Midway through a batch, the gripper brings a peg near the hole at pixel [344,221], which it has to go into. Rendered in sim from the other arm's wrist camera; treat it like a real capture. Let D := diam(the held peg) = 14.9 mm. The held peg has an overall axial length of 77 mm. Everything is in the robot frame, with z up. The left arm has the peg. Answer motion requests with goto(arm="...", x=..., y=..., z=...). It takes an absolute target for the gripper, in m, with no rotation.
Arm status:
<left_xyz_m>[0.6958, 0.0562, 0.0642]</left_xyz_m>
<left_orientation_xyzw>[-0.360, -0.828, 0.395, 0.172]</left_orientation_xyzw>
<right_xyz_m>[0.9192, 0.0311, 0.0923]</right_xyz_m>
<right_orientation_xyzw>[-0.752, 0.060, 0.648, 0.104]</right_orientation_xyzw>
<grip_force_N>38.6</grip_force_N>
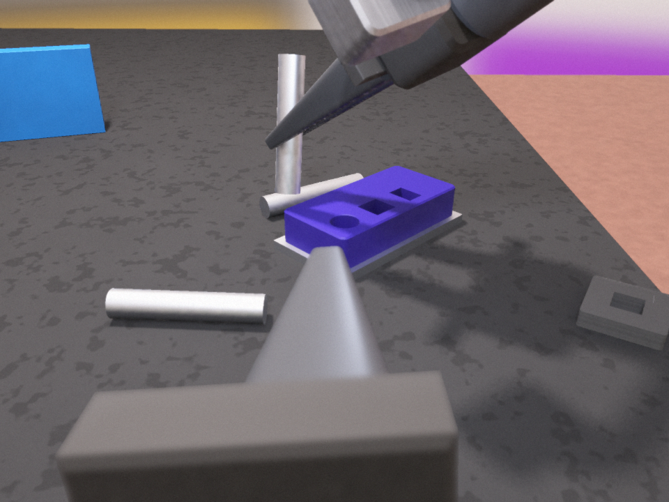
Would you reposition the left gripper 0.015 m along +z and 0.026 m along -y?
goto(arm="left", x=0.6958, y=0.0302, z=0.0792)
